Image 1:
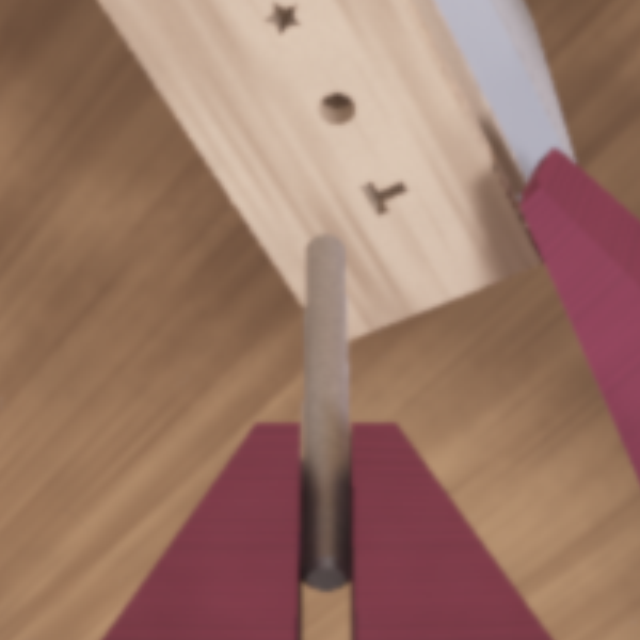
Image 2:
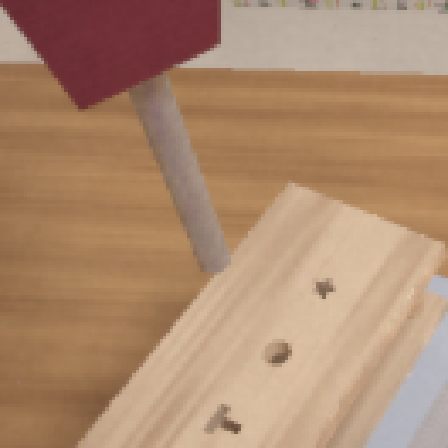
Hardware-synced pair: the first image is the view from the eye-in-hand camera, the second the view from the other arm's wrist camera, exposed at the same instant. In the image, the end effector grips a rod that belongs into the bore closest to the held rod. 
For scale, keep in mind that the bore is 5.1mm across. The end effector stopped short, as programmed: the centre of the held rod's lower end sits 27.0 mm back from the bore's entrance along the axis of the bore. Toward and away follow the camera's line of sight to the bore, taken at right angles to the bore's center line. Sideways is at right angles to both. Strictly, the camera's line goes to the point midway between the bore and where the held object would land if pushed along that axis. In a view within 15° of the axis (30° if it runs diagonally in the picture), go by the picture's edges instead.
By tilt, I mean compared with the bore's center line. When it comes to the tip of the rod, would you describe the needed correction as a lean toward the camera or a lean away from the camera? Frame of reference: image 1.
Toward
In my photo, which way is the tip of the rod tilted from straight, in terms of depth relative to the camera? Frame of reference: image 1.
Away from the camera
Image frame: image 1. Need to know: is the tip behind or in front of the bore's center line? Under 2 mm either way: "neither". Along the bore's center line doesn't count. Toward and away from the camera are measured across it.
behind
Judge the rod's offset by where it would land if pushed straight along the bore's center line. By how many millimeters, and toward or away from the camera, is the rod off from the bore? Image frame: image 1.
3.2 mm away from the camera.
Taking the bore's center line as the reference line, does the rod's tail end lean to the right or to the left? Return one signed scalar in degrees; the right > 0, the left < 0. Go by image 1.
0
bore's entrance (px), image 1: (337, 109)
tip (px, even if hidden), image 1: (325, 247)
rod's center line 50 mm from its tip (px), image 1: (326, 560)
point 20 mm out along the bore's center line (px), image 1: (339, 192)
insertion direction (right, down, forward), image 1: [0.02, -0.57, 0.82]
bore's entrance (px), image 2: (276, 352)
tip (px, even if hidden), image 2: (215, 263)
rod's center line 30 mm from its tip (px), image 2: (156, 106)
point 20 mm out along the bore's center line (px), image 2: (251, 287)
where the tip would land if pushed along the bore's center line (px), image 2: (256, 355)
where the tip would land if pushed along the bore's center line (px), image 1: (324, 129)
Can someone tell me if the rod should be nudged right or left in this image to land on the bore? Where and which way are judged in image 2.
It should be nudged right.
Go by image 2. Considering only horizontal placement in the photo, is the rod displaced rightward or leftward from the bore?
It's displaced leftward.
